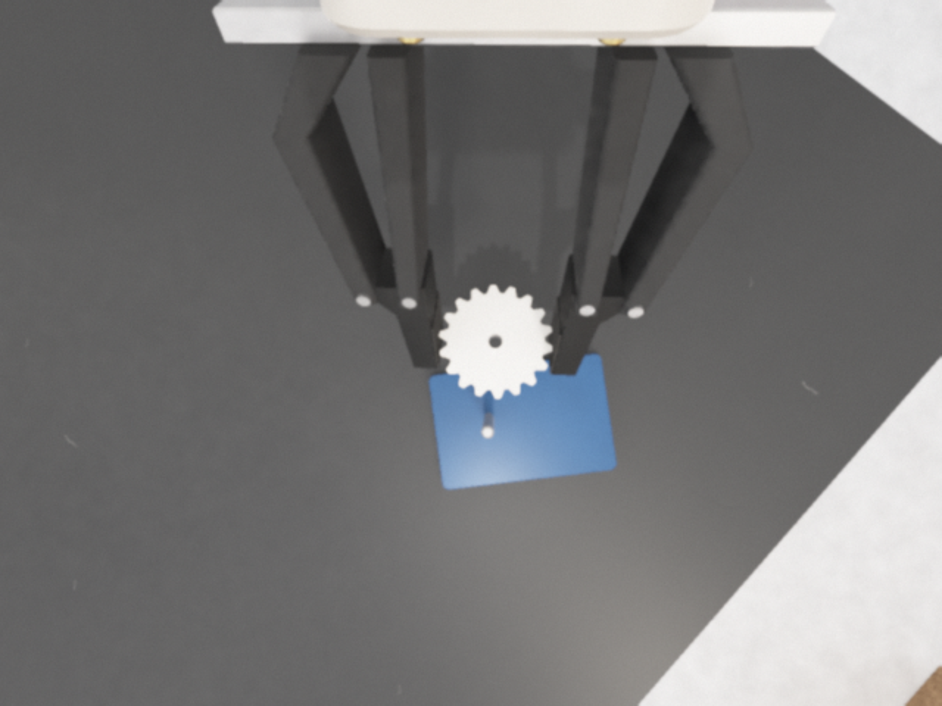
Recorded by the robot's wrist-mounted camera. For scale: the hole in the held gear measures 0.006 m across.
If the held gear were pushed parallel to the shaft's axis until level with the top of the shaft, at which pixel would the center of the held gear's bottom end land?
(495, 344)

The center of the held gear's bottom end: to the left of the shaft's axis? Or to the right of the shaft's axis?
Right

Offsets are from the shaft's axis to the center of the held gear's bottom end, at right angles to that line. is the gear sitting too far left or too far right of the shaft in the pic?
too far right

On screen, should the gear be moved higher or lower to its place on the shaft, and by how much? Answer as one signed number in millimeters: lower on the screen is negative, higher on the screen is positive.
-40 mm

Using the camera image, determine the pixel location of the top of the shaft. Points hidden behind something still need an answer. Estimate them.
(487, 432)

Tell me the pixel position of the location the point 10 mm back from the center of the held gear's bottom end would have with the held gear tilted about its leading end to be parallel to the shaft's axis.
(495, 342)

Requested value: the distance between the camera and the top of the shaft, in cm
19.4 cm

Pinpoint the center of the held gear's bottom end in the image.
(495, 343)

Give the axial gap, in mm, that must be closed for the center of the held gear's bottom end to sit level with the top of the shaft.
Unclear when looking along the axis: probably 0 to 13 mm. A side view would settle it.

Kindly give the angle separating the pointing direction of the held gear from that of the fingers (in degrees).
32.5°

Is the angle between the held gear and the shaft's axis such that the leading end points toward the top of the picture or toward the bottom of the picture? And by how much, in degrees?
Down, 1.0°
